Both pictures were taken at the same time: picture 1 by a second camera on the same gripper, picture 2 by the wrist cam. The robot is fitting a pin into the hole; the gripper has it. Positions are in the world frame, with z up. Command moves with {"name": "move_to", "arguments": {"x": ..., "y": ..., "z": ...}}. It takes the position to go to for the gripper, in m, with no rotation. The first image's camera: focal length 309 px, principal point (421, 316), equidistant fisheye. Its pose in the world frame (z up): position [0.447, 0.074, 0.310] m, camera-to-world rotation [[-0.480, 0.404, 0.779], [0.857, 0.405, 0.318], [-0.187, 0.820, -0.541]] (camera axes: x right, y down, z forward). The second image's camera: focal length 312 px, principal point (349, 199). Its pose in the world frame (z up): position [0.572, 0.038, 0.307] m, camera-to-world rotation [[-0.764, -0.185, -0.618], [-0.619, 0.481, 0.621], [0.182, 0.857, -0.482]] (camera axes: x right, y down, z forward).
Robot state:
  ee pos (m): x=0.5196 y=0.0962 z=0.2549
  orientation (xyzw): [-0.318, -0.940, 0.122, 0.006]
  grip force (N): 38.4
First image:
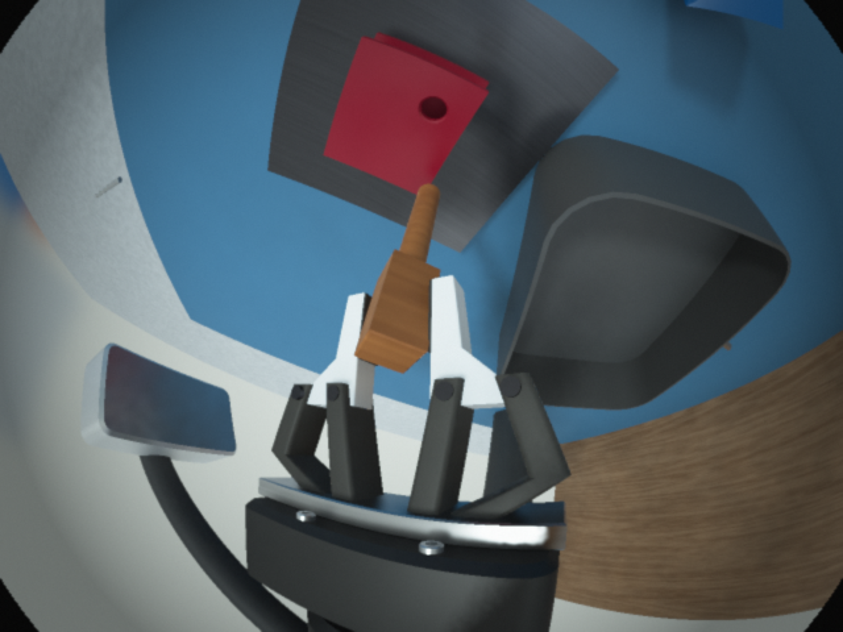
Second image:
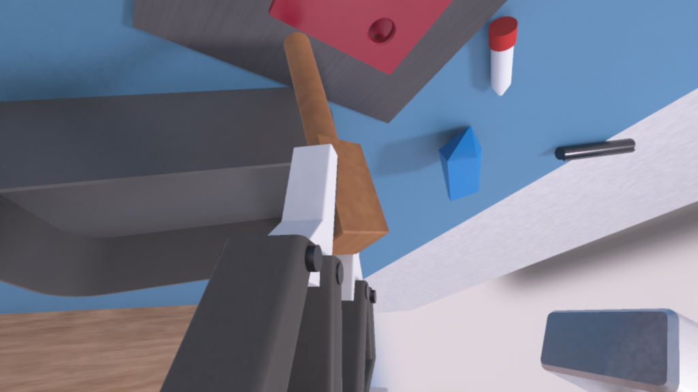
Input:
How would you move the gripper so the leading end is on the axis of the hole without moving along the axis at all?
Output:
{"name": "move_to", "arguments": {"x": 0.4880, "y": 0.0779, "z": 0.2549}}

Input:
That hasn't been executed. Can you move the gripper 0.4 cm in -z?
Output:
{"name": "move_to", "arguments": {"x": 0.5196, "y": 0.0962, "z": 0.2509}}
